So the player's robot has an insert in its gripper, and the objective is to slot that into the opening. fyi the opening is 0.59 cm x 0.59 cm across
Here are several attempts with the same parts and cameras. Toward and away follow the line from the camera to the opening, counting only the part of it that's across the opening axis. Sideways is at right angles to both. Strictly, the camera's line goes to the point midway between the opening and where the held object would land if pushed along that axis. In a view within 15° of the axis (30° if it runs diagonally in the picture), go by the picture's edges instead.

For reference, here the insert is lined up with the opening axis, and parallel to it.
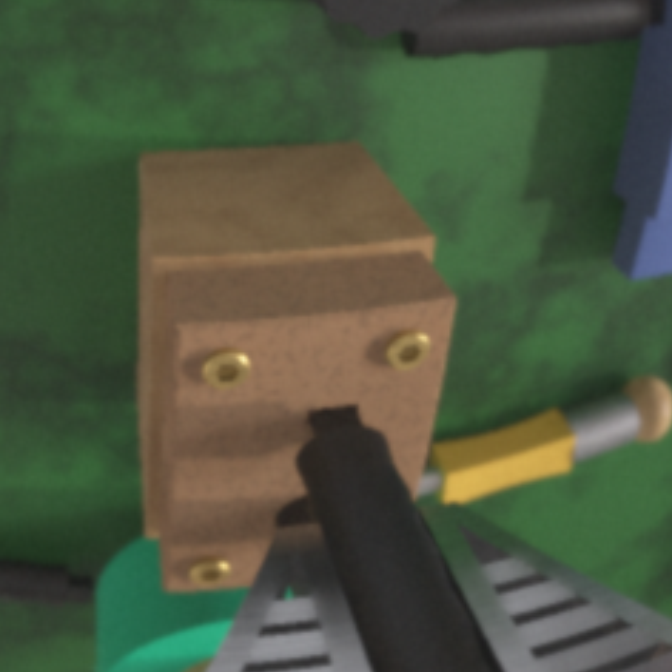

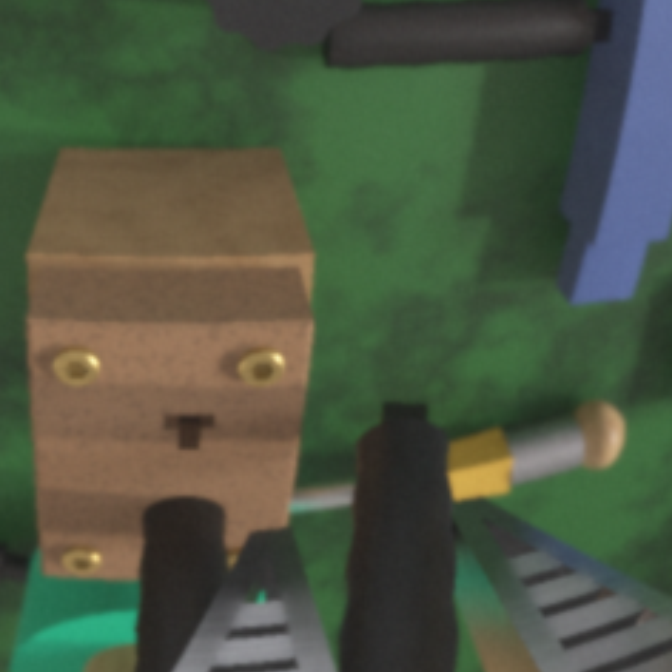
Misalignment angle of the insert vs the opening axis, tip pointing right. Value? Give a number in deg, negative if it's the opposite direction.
+12
